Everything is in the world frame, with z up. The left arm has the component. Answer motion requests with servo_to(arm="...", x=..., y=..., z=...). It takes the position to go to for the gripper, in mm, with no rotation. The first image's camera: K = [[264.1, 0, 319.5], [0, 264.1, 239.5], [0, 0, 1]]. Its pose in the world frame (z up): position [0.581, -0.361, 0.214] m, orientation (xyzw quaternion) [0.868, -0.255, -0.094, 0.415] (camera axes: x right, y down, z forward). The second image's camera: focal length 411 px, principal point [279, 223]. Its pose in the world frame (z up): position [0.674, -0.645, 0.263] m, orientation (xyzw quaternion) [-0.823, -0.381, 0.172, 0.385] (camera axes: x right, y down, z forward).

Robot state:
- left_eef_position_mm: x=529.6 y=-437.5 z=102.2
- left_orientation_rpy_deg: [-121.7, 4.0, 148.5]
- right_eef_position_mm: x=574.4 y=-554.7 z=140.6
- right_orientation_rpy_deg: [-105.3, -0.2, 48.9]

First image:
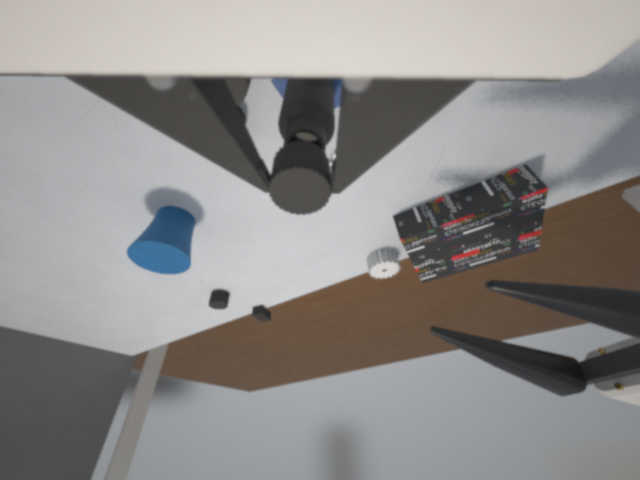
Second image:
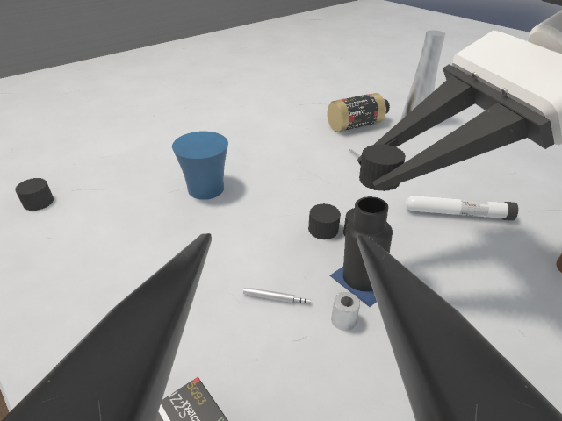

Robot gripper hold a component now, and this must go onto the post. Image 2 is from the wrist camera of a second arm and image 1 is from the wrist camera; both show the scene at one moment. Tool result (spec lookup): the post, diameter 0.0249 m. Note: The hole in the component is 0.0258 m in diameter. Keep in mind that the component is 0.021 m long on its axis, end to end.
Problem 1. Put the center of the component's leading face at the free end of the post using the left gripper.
servo_to(arm="left", x=529.3, y=-441.0, z=80.7)
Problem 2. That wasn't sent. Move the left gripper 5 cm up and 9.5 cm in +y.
servo_to(arm="left", x=529.6, y=-342.5, z=152.2)
